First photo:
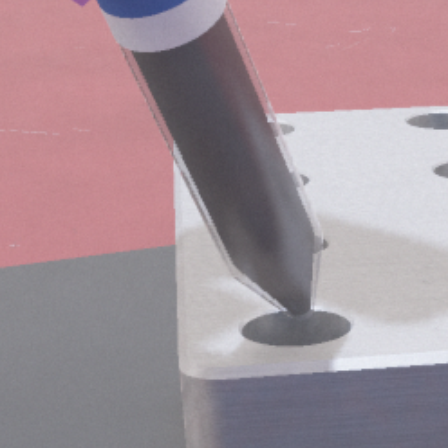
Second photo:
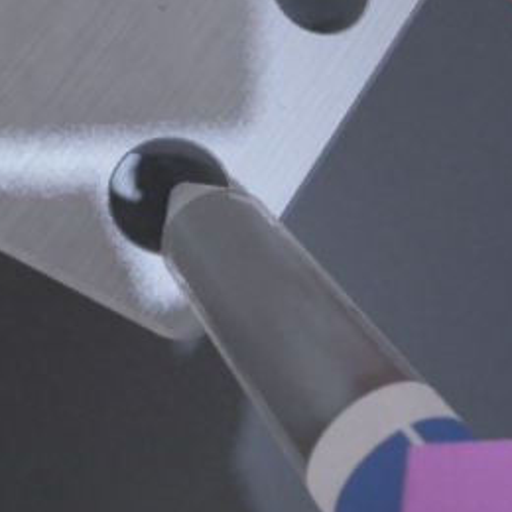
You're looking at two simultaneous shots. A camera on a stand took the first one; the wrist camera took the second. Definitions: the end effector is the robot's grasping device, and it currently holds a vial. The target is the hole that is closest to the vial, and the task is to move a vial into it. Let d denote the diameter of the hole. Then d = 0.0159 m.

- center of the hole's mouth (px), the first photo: (296, 325)
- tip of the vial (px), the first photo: (302, 311)
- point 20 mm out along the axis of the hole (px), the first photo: (288, 192)
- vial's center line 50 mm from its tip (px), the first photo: (177, 31)
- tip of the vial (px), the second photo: (183, 194)
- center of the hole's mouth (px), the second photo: (172, 196)
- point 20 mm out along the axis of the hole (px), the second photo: (204, 198)
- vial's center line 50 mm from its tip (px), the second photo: (364, 427)
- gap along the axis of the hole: 2.3 mm
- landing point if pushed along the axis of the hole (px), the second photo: (180, 193)
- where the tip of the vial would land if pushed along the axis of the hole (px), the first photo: (303, 326)

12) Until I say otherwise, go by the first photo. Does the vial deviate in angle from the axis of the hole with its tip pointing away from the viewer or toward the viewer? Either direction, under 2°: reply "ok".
away

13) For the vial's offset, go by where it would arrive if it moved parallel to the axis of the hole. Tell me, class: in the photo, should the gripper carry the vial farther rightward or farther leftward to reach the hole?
It should carry it farther leftward.

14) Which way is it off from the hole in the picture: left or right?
Right

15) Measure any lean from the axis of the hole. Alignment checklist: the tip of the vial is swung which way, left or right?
right

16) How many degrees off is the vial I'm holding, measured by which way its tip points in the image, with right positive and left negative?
15.1°

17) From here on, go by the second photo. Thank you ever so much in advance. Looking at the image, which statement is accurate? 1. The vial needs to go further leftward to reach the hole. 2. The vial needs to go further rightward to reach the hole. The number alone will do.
1

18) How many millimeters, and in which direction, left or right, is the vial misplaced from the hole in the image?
1.0 mm, right
